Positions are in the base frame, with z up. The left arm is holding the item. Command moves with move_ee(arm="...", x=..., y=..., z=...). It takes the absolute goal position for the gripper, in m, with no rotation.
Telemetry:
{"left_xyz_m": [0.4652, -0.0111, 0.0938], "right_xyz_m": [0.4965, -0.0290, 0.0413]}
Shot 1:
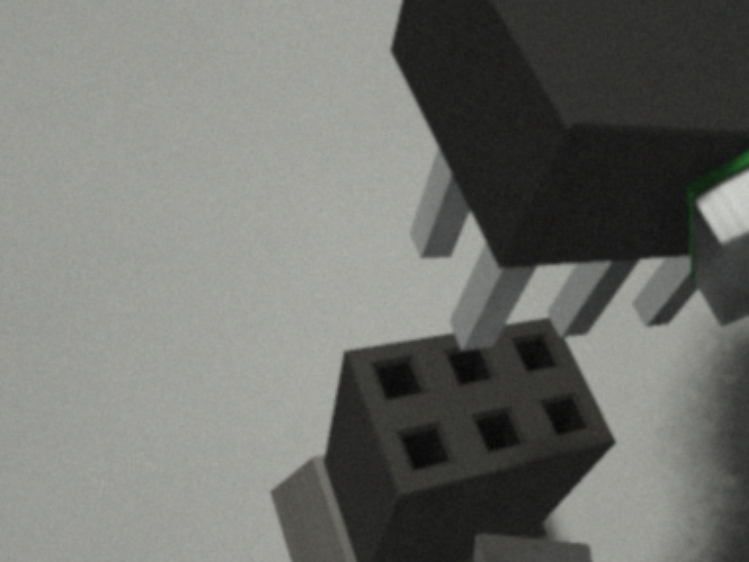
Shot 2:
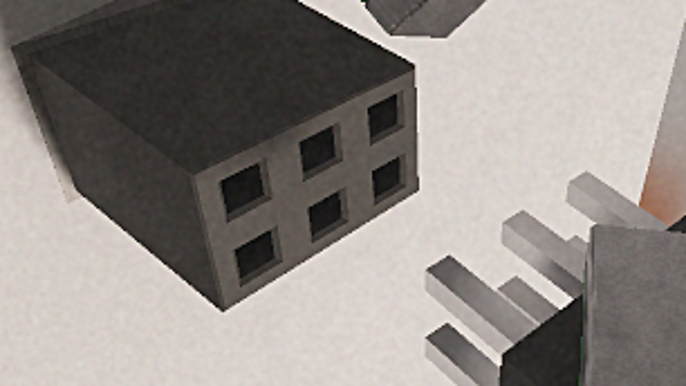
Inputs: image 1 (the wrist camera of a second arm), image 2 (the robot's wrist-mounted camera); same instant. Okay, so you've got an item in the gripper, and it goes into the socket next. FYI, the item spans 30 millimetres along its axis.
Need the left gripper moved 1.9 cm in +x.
move_ee(arm="left", x=0.4842, y=-0.0111, z=0.0938)
